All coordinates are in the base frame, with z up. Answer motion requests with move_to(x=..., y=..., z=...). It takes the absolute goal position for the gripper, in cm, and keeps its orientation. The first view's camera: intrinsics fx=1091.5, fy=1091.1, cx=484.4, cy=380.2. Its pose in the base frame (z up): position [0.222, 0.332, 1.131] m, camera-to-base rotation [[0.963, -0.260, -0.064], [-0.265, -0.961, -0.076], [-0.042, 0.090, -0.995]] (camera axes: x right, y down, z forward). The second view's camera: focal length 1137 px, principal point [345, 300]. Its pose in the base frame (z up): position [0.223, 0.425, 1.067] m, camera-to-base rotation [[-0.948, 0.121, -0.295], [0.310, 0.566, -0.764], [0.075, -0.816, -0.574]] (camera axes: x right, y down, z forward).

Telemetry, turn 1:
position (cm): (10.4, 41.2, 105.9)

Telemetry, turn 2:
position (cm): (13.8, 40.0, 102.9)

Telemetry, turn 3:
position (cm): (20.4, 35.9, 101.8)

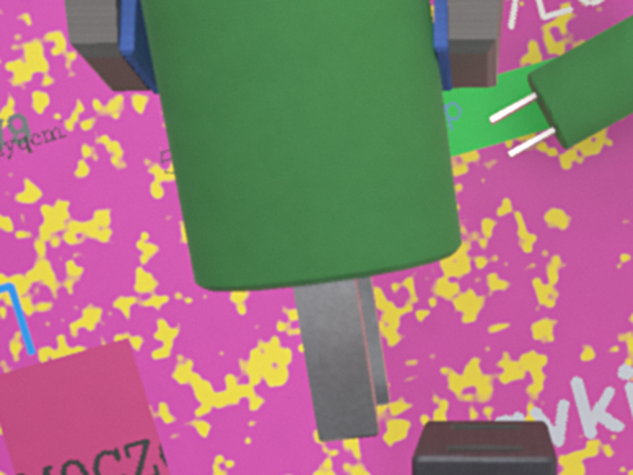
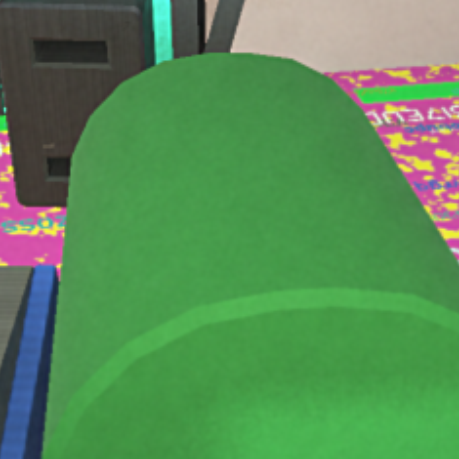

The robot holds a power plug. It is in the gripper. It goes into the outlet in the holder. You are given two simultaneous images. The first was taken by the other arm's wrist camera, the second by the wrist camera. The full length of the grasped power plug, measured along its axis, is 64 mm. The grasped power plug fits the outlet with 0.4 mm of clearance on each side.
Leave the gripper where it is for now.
move_to(x=20.4, y=35.9, z=101.8)
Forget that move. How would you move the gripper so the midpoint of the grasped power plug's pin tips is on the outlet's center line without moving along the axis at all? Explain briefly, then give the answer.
Now at (20.4, 35.9, 101.8)
Move by (1.4, -0.4, 0.2)
x: 20.4 + 1.4 = 21.8
y: 35.9 - 0.4 = 35.5
z: 101.8 + 0.2 = 102.0
Answer: move_to(x=21.8, y=35.5, z=102.0)
